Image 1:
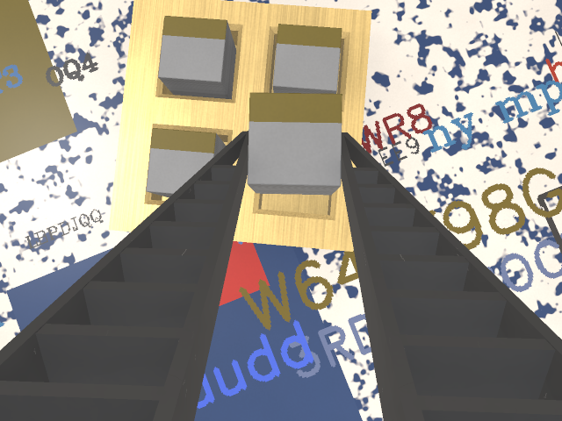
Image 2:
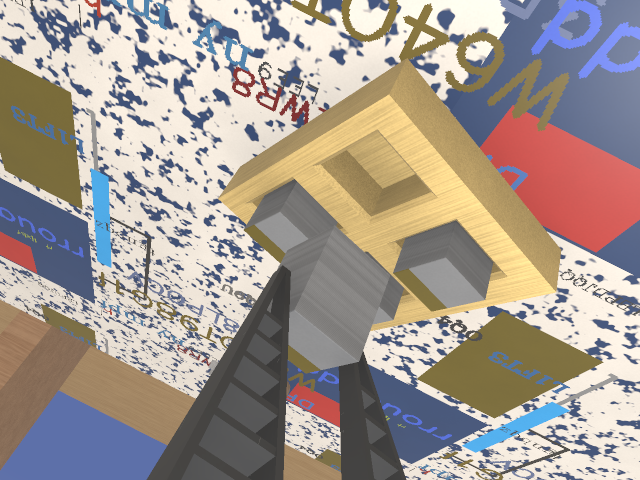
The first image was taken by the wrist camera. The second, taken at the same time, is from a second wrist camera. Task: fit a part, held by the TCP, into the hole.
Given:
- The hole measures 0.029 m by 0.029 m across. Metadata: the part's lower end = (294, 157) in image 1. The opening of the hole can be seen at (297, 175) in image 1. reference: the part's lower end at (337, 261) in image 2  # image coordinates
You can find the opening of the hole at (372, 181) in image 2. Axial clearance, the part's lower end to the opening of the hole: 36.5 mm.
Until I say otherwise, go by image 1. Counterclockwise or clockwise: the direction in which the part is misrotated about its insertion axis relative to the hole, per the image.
counterclockwise
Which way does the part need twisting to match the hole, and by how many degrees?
Clockwise, 4°
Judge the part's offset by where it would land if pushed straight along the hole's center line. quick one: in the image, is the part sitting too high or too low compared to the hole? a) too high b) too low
a
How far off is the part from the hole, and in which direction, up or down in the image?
2 mm up
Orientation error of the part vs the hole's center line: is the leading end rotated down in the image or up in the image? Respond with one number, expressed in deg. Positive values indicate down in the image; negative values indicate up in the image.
0
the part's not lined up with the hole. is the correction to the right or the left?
to the right
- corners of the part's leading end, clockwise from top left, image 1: (258, 119), (332, 120), (331, 195), (256, 193)
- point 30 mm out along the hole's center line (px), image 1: (298, 165)
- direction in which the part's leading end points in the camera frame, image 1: [0.03, 0.07, 1.00]
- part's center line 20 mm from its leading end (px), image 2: (315, 312)
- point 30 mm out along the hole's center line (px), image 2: (345, 242)
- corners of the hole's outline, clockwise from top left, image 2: (318, 168), (376, 136), (429, 195), (369, 220)
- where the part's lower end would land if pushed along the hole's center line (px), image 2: (371, 185)
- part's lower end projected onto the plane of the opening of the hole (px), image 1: (294, 171)
